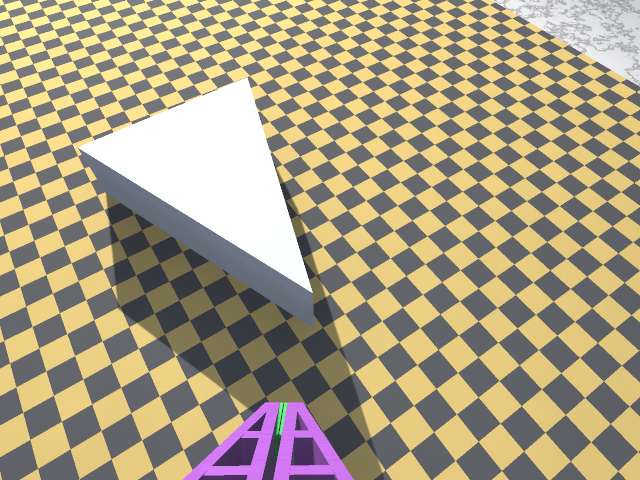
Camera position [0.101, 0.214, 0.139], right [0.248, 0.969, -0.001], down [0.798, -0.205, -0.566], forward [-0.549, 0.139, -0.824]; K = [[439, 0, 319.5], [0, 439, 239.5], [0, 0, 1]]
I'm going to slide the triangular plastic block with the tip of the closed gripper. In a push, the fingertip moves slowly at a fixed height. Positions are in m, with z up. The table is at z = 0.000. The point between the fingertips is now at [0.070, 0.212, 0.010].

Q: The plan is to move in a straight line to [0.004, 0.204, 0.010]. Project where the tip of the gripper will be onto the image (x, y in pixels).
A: [227, 233]

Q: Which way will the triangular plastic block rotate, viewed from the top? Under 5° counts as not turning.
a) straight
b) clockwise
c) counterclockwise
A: c
